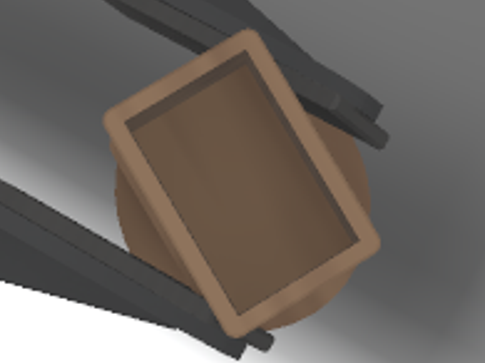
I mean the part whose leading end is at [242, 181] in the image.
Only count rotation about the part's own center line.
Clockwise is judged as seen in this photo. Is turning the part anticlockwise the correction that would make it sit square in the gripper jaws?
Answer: Yes

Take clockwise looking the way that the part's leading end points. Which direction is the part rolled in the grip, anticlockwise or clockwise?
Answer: Anticlockwise

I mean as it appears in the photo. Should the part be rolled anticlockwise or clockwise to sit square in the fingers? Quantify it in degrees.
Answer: 29° anticlockwise

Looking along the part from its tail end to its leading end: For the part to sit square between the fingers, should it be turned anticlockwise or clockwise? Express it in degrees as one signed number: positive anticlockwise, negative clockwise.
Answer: -29

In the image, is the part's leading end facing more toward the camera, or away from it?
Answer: Toward
